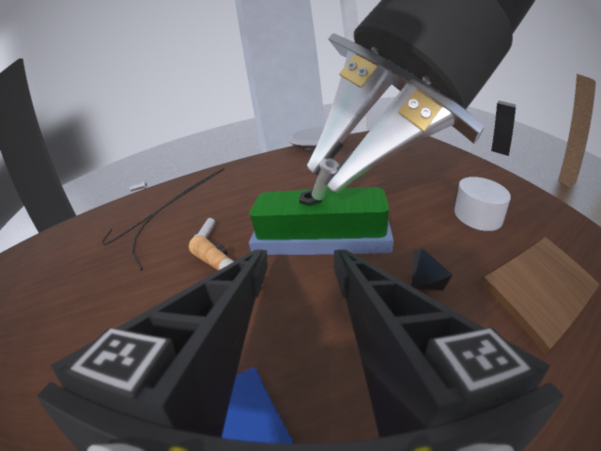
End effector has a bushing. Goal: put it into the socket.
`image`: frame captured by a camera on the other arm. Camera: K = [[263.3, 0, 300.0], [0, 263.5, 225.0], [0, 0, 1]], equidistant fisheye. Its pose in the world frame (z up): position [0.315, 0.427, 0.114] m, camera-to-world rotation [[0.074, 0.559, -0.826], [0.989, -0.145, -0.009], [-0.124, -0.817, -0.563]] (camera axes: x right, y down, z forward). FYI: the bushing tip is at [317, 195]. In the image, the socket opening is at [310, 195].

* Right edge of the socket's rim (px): [316, 194]
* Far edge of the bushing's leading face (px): [318, 190]
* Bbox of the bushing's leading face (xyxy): [311, 190, 324, 200]
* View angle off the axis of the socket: 62°
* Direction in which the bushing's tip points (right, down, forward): [-0.22, 0.59, 0.78]
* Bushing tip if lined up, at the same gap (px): [310, 192]
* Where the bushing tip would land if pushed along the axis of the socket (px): [318, 197]
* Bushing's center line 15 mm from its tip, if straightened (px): [315, 173]

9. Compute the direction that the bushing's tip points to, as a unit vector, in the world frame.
[-0.33, -0.31, -0.89]

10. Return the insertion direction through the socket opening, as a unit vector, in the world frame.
[0.00, 0.00, -1.00]

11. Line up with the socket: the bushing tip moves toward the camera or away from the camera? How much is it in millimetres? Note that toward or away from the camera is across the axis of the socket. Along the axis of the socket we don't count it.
4.6 mm away

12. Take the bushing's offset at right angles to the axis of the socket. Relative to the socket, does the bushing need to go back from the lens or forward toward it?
Back from the lens, 4.6 mm.

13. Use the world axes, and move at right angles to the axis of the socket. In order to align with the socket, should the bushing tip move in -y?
Yes

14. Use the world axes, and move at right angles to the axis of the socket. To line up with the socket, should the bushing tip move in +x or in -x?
-x

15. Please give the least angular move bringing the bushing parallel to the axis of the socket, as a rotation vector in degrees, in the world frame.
[18, -20, 0]

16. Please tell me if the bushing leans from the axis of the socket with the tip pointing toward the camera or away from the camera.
Away

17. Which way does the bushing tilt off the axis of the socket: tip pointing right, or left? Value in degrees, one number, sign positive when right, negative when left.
-19

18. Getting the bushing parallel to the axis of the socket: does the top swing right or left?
Left
